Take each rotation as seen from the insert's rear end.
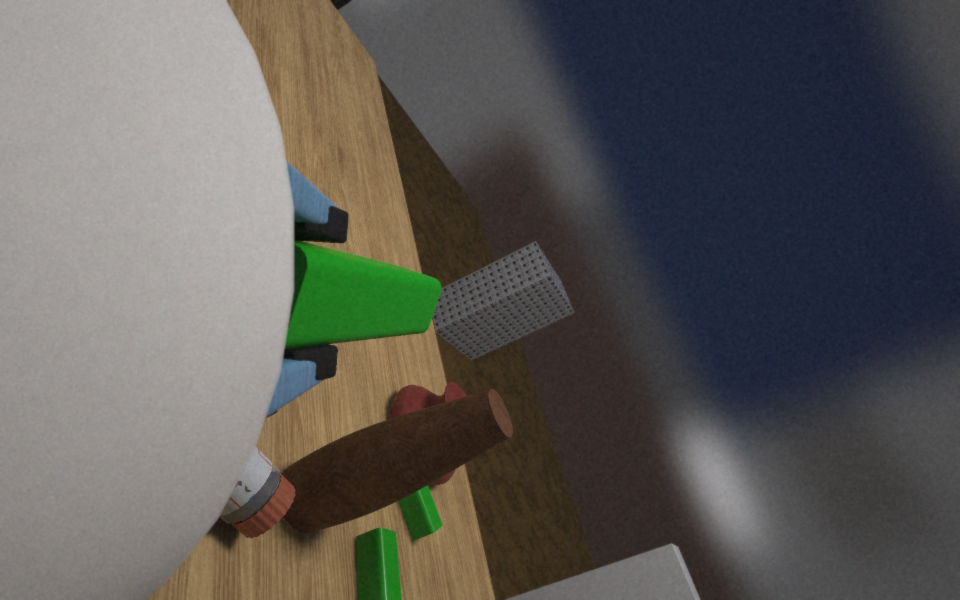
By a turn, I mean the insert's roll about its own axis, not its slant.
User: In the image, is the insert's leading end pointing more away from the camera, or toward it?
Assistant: away

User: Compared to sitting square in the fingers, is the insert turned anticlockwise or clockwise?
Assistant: clockwise
